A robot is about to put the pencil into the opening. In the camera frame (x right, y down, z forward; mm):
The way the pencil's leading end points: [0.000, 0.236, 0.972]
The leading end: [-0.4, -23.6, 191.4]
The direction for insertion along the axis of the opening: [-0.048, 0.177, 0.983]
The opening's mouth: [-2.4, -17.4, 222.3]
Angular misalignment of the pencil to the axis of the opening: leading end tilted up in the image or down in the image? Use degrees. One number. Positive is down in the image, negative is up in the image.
3

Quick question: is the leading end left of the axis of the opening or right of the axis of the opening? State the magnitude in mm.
Right, 0.5 mm

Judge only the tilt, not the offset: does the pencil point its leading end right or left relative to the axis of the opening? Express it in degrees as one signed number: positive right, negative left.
3

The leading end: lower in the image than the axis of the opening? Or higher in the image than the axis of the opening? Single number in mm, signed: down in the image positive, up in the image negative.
-0.6
